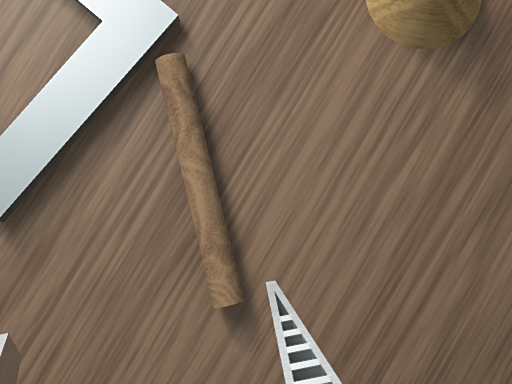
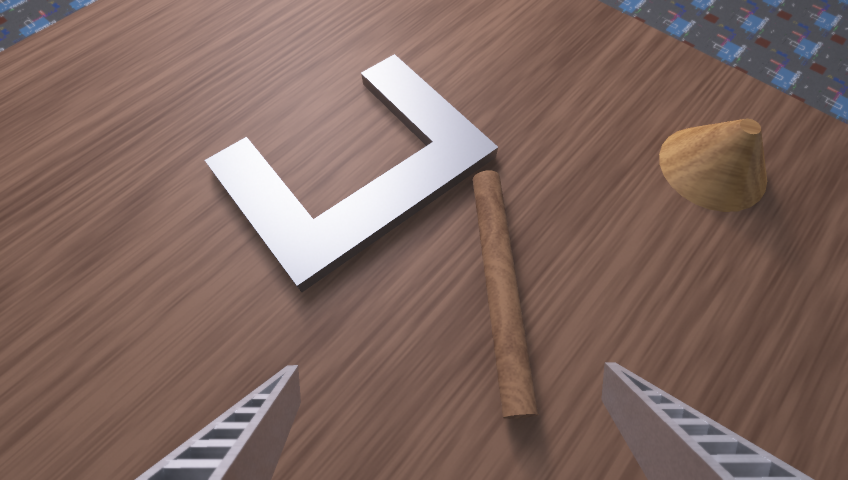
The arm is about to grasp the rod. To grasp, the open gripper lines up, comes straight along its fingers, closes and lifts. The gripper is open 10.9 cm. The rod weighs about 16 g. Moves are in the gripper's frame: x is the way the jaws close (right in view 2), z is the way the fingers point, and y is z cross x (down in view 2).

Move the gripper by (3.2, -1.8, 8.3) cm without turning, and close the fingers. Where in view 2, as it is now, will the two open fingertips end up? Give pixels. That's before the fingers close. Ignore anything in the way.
(398, 269) and (605, 267)

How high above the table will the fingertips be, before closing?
0.9 cm

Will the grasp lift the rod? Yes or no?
Yes
